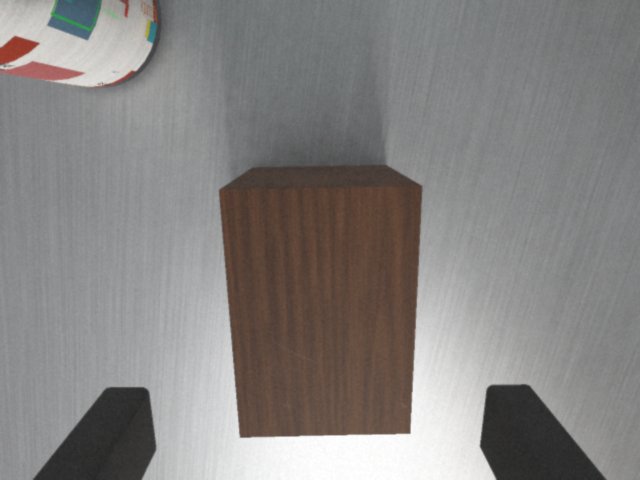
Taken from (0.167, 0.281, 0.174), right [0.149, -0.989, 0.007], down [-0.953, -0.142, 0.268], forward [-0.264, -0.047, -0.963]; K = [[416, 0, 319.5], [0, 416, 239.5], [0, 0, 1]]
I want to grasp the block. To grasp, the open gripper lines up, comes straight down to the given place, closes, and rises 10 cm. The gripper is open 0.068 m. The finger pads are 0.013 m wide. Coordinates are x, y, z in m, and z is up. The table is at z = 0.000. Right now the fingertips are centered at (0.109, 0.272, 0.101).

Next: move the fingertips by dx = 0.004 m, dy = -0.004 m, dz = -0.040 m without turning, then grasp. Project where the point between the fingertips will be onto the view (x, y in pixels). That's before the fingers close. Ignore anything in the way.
(332, 317)

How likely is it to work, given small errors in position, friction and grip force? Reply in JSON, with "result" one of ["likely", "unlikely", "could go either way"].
{"result": "could go either way"}

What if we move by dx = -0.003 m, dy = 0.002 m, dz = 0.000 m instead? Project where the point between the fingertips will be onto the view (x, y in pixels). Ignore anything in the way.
(306, 428)

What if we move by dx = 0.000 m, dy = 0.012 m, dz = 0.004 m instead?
(255, 425)

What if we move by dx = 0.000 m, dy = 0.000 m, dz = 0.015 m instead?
(318, 477)

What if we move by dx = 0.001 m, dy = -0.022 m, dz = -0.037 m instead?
(393, 340)

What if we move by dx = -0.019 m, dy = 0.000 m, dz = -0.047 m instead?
(309, 368)
